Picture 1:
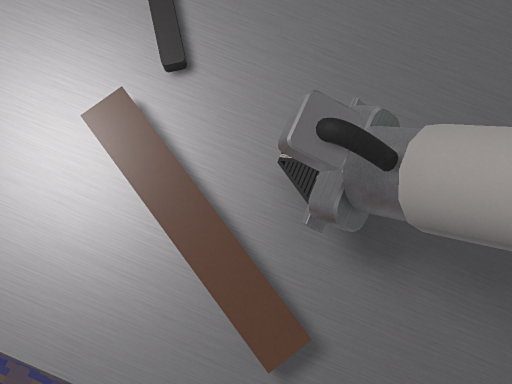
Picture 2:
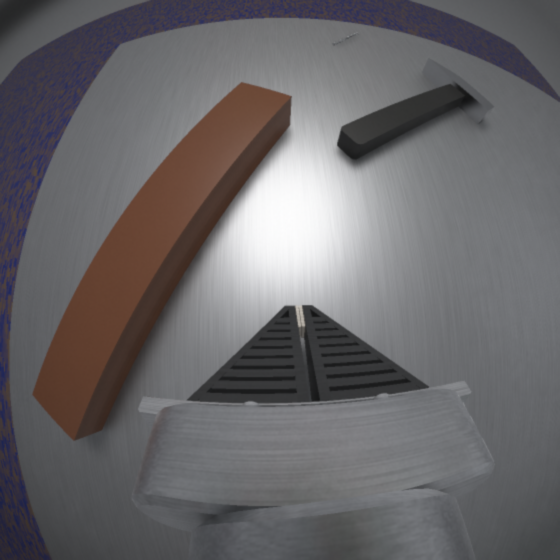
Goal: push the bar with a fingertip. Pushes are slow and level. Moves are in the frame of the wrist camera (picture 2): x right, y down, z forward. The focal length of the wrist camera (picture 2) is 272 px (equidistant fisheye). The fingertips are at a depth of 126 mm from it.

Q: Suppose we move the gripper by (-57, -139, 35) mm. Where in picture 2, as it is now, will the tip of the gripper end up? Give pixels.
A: (211, 104)

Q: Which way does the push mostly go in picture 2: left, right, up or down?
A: up

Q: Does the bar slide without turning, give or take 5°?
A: No.

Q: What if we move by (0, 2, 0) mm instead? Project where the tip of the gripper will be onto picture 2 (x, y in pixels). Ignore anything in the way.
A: (298, 315)

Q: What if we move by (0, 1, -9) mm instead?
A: (298, 317)
